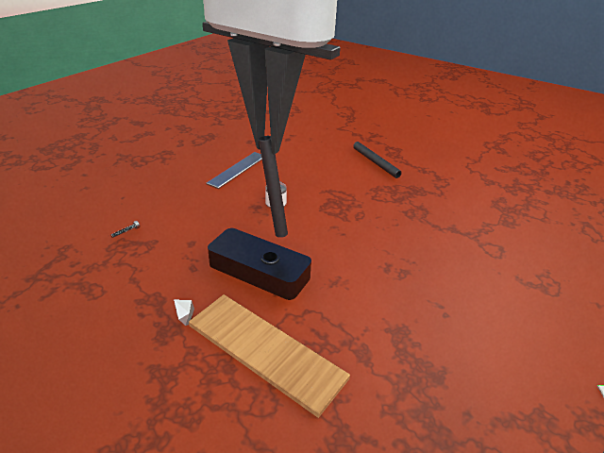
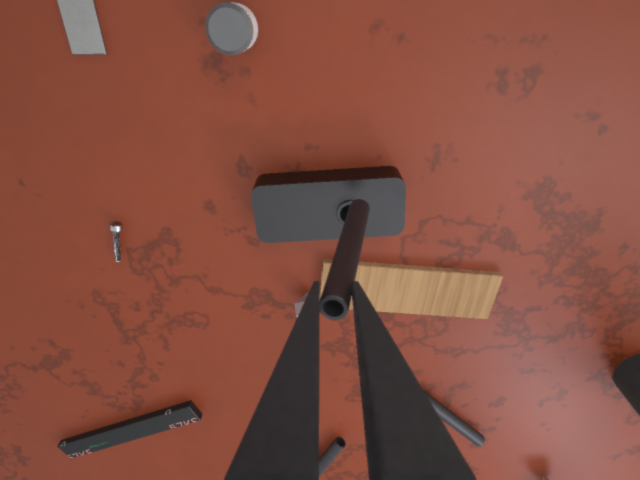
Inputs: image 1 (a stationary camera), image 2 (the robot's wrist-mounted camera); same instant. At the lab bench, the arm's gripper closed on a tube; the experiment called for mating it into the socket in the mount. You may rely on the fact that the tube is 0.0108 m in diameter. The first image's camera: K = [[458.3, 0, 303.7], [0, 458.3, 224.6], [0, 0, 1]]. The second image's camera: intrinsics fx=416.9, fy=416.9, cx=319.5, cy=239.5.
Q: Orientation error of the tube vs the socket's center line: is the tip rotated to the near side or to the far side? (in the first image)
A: near side
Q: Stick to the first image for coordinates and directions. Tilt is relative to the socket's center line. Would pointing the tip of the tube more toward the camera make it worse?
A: Yes
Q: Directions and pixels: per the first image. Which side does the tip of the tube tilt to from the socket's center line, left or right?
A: right
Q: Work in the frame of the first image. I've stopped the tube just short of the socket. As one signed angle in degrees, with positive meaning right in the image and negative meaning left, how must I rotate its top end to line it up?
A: 9°
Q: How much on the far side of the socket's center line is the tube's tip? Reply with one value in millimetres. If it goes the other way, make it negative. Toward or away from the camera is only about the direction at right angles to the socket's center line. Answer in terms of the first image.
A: 8.0
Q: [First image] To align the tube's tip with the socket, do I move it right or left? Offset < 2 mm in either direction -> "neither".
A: left
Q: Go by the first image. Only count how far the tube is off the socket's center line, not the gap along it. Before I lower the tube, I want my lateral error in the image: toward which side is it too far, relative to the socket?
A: The right.
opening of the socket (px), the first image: [270, 256]
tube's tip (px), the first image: [281, 234]
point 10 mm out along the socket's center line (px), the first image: [270, 247]
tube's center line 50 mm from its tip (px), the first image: [272, 180]
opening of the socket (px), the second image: [350, 214]
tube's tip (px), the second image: [359, 208]
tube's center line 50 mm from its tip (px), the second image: [346, 257]
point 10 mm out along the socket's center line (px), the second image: [351, 221]
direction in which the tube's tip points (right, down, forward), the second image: [0.19, -0.48, 0.86]
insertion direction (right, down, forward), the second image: [0.00, -0.49, 0.87]
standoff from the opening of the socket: 18.2 mm
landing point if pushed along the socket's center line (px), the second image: [356, 194]
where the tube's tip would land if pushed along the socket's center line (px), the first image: [281, 250]
